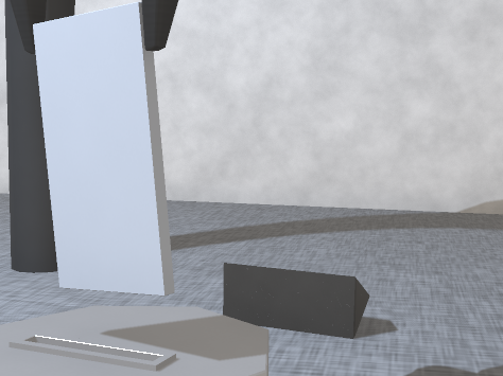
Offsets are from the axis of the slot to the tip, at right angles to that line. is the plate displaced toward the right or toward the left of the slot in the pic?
toward the right
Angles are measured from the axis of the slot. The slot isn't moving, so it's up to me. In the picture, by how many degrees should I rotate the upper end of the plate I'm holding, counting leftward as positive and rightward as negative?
-4.7°
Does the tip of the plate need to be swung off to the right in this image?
No.
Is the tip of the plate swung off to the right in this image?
Yes.
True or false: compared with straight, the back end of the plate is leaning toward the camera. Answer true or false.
false
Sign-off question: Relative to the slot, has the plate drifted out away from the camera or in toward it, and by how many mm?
Out away from the camera, 2.4 mm
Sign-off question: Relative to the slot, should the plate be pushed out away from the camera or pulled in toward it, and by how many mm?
In toward the camera, 2.4 mm
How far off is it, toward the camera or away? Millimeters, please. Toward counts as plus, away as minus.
-2.4 mm
